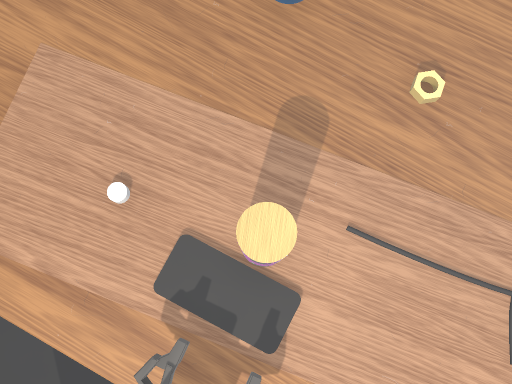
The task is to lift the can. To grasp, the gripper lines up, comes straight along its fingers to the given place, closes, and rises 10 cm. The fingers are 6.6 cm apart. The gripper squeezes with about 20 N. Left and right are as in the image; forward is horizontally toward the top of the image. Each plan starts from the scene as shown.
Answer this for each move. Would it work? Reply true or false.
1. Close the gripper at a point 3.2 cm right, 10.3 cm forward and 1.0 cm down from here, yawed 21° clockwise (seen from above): false
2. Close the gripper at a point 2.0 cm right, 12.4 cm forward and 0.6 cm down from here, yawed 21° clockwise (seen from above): false
